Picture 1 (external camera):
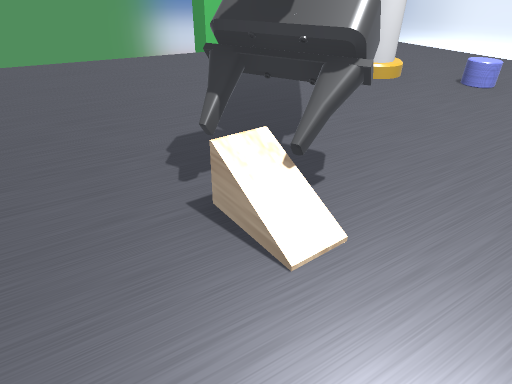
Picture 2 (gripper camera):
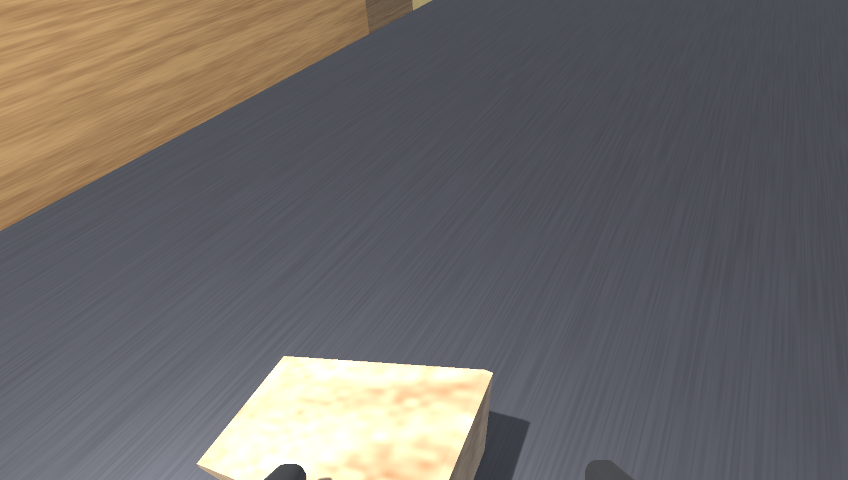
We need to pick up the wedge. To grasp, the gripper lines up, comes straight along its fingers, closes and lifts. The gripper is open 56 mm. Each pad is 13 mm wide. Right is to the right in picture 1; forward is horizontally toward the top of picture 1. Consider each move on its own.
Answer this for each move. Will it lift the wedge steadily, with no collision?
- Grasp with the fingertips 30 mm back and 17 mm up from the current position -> No.
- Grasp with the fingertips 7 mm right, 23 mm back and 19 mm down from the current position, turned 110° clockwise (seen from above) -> Yes.
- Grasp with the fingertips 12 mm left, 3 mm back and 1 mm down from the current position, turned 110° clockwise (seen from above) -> Yes.
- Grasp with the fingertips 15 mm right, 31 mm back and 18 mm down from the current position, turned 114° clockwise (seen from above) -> Yes.
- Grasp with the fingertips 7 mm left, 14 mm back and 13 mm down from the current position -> No.
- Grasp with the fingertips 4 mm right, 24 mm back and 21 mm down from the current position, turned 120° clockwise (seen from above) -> Yes.
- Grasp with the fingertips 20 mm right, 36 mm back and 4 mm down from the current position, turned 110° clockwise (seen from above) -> No.
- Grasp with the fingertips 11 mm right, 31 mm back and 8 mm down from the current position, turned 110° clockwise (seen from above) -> No.
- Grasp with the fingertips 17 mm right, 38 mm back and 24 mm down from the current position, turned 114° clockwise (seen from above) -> Yes.
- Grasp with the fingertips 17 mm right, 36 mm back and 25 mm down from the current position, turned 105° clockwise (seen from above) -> Yes.
